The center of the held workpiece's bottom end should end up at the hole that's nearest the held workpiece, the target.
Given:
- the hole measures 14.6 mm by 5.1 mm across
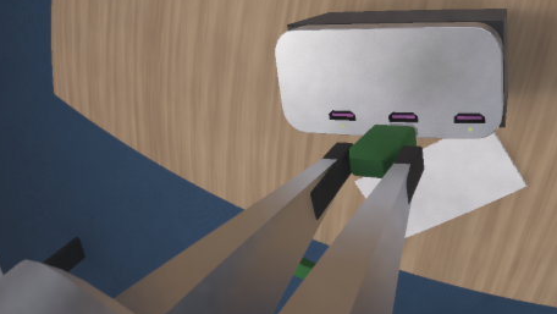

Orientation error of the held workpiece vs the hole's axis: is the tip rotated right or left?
Right

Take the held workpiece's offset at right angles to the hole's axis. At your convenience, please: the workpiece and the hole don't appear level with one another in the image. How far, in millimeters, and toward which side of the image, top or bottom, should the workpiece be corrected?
Toward the bottom, 4 mm

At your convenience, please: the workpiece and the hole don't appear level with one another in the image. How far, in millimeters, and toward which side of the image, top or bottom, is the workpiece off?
Toward the top, 4 mm
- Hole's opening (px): x=403, y=117
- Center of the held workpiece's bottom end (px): x=402, y=128
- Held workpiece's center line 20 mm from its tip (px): x=385, y=147
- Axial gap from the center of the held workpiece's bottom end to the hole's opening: 24 mm
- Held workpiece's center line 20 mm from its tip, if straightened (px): x=388, y=148
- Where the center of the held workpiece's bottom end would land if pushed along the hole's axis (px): x=414, y=109
